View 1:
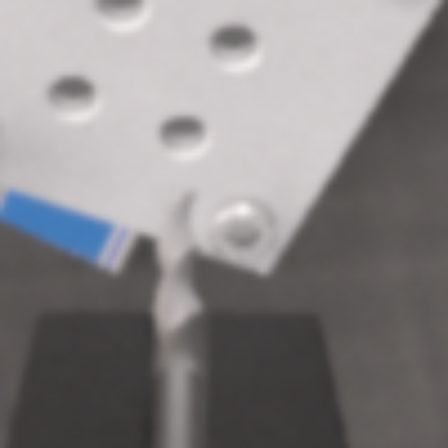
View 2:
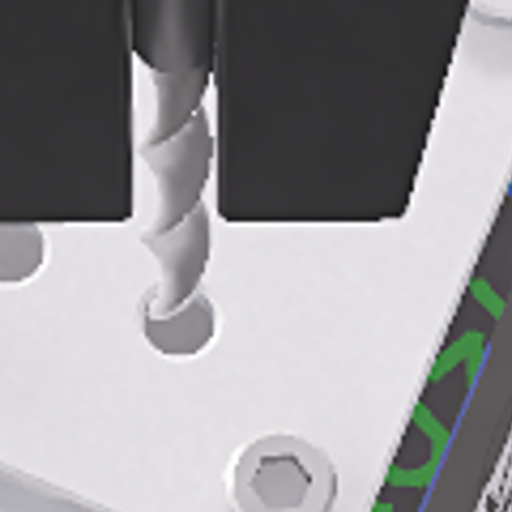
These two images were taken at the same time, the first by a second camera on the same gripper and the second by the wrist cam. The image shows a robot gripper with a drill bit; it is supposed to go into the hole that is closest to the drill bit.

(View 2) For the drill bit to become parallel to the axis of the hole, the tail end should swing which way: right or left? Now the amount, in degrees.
right, 2°
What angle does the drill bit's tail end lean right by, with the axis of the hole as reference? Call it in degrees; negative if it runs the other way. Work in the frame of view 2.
-2
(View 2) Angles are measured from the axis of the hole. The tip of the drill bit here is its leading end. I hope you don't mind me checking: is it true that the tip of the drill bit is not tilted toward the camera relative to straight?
No
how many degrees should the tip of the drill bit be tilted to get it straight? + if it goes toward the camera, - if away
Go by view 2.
-9°
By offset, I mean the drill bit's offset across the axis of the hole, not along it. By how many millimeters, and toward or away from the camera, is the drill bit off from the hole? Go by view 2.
1.1 mm toward the camera.
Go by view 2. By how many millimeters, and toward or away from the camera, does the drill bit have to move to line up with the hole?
1.1 mm away from the camera.
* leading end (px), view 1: (180, 201)
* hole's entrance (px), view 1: (183, 137)
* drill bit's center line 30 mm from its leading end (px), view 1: (178, 399)
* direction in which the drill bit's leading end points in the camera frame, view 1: [-0.04, -0.40, 0.91]
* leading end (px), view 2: (175, 297)
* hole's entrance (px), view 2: (179, 319)
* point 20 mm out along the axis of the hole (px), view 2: (185, 216)
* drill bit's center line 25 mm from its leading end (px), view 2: (173, 74)
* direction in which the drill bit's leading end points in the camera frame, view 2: [-0.03, 0.38, 0.92]
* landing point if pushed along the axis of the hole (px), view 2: (173, 335)
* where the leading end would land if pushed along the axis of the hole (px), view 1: (179, 146)
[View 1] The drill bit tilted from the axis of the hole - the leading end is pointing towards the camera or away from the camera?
away
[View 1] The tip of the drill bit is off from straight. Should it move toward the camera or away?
toward
